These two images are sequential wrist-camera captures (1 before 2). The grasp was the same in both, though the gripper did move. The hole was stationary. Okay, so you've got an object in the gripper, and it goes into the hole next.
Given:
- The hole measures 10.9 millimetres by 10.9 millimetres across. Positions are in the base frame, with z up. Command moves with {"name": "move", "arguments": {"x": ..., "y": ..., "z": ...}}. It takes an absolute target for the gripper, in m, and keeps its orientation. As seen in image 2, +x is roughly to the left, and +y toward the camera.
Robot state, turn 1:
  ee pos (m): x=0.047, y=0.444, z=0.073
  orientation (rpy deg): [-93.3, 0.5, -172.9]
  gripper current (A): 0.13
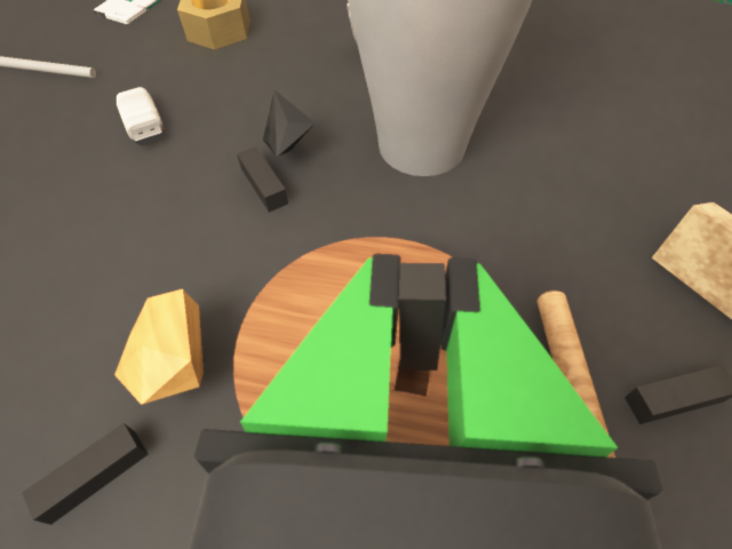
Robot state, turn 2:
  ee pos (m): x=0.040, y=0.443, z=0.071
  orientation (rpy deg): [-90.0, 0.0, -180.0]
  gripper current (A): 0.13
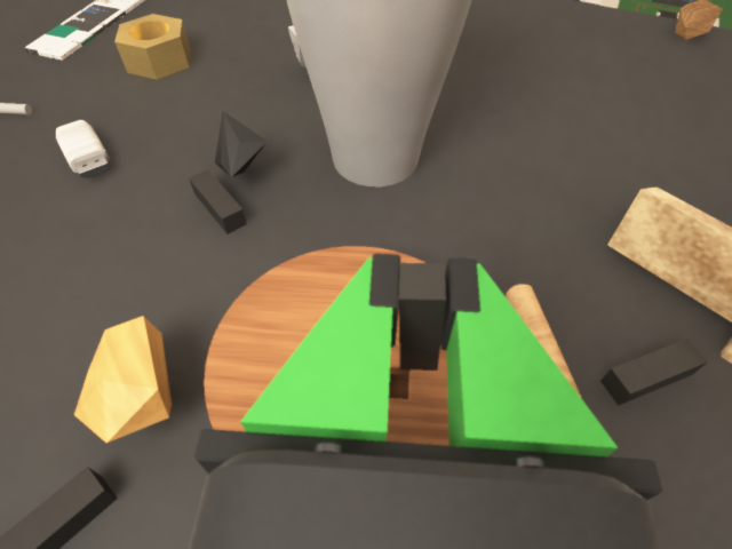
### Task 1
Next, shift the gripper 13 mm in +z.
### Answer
{"name": "move", "arguments": {"x": 0.040, "y": 0.443, "z": 0.084}}

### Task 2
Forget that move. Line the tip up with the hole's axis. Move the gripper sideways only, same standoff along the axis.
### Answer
{"name": "move", "arguments": {"x": 0.046, "y": 0.441, "z": 0.071}}

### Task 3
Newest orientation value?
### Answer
[-90.0, 0.0, -180.0]

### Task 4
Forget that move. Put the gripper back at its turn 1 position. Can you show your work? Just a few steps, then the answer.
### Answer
Now at x=0.040, y=0.443, z=0.071
Move by x=0.007, y=0.001, z=0.002
x: 0.040 + 0.007 = 0.047
y: 0.443 + 0.001 = 0.444
z: 0.071 + 0.002 = 0.073
So: {"name": "move", "arguments": {"x": 0.047, "y": 0.444, "z": 0.073}}
